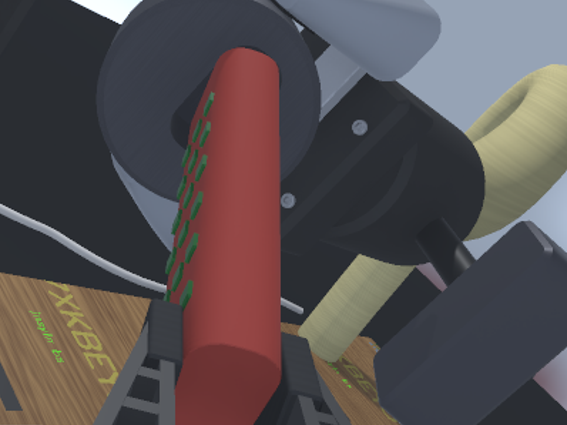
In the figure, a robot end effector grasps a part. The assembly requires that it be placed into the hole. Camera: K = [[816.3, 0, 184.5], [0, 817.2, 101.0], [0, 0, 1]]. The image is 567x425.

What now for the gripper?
Tilt the part's back end 6° right and 17° towards the camera, pivoting on its tip. Roll it 21° clockwise, as seen from its back end. Move the part 2 mm left and 2 mm away from the camera. Then guide it straight in.
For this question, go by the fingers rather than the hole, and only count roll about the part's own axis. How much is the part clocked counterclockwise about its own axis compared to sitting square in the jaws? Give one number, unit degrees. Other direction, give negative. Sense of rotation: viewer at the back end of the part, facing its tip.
-3
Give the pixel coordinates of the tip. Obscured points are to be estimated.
(233, 102)
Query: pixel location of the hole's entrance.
(225, 103)
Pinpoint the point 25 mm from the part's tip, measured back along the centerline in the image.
(228, 161)
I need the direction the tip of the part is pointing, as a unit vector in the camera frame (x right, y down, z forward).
[0.09, -0.56, 0.82]
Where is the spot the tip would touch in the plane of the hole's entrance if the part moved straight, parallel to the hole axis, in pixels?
(232, 95)
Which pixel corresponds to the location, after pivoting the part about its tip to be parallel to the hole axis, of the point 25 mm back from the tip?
(236, 134)
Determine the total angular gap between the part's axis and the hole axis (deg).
18
